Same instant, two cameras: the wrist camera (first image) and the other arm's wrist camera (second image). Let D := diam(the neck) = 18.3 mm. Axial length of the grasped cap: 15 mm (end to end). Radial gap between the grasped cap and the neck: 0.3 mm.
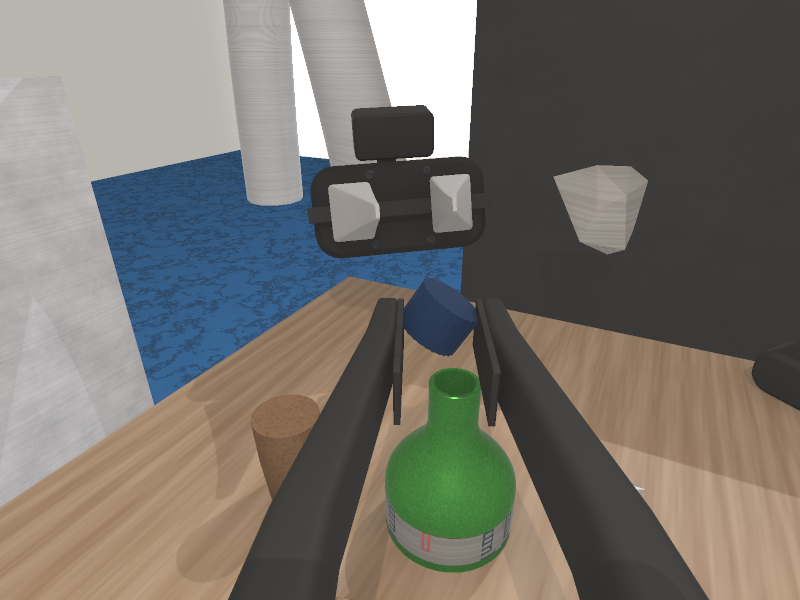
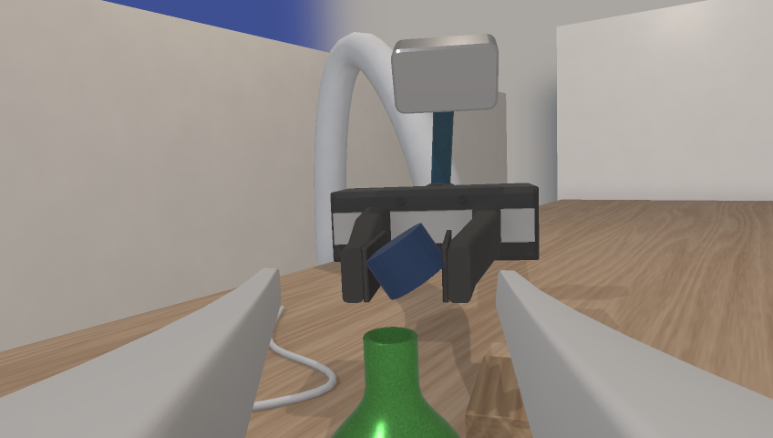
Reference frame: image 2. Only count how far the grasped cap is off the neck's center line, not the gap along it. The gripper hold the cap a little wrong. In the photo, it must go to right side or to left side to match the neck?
Left side

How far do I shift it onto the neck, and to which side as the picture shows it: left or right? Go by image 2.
10 mm to the left

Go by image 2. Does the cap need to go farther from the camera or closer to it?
Farther from the camera, by 2 mm.

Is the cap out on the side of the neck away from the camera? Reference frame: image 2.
No

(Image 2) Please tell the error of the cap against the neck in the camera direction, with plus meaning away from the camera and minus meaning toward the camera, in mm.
-2 mm

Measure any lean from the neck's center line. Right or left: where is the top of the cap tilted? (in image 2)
left

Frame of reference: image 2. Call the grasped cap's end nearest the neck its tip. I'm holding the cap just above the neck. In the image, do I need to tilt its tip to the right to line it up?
No

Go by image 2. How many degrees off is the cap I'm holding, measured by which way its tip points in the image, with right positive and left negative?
33°

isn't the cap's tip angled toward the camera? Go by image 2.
yes

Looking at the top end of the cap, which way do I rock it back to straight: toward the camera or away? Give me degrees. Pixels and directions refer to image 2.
Toward the camera, 3°
